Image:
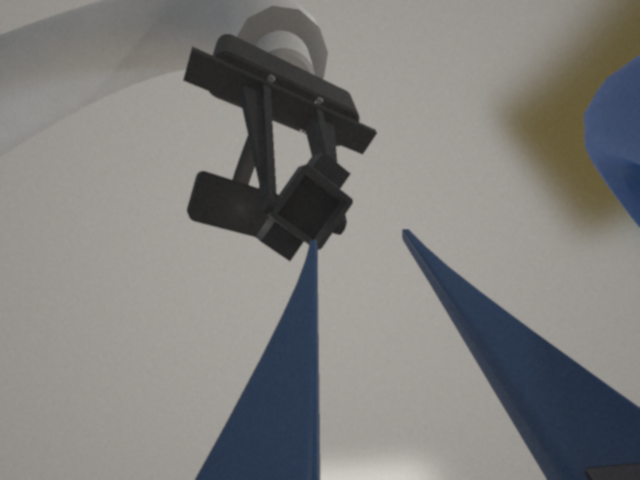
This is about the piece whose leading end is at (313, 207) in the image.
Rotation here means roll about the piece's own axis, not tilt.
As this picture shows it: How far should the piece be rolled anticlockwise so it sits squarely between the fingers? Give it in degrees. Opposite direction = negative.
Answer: 19
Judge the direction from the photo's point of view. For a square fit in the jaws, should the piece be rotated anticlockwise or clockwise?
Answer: anticlockwise
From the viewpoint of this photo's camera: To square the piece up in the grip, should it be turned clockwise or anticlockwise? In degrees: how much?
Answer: 19° anticlockwise
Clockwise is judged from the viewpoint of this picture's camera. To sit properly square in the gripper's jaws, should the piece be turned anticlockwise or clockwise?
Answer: anticlockwise
